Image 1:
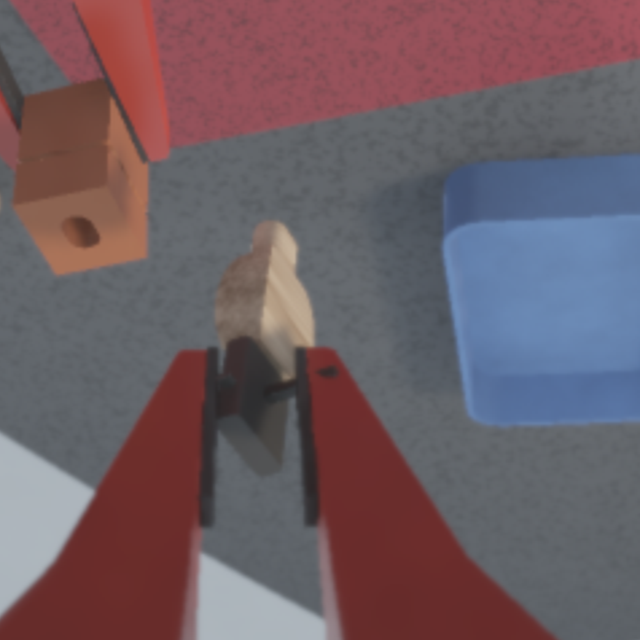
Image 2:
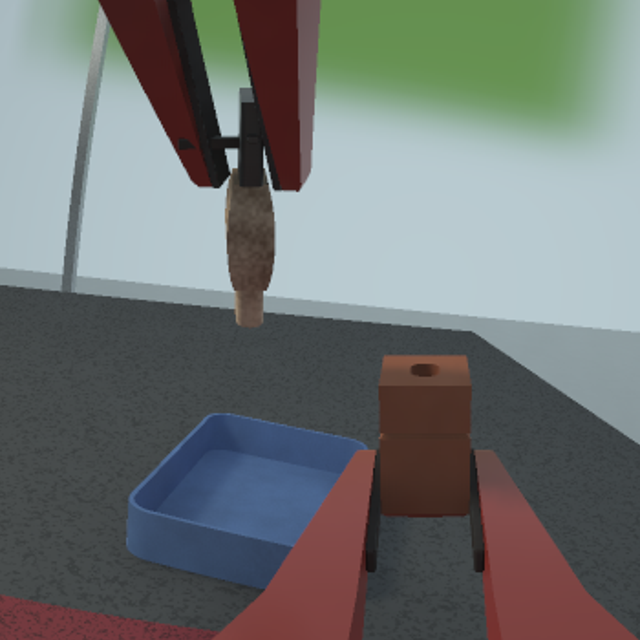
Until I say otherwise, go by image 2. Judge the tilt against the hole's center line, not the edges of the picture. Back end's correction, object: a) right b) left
b
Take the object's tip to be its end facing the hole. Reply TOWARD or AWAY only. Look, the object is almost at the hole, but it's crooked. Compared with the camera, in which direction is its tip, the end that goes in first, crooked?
AWAY
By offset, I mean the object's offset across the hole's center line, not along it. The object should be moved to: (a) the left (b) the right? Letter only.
b
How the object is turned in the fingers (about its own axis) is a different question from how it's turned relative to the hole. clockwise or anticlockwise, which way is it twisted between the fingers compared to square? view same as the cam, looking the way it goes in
anticlockwise
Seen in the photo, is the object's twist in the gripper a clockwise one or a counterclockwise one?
It's a counterclockwise twist.
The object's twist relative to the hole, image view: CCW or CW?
CCW
